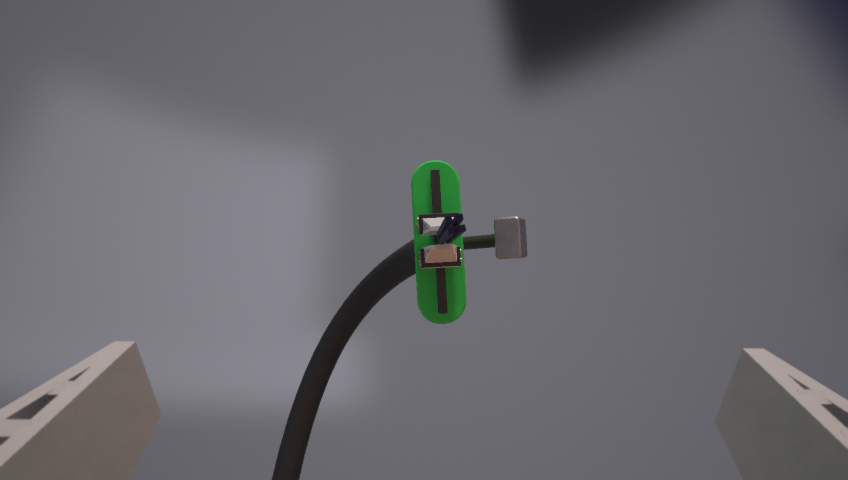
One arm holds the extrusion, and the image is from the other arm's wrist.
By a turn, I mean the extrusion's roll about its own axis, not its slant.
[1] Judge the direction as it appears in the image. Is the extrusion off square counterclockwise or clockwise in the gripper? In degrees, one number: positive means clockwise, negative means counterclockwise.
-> -9
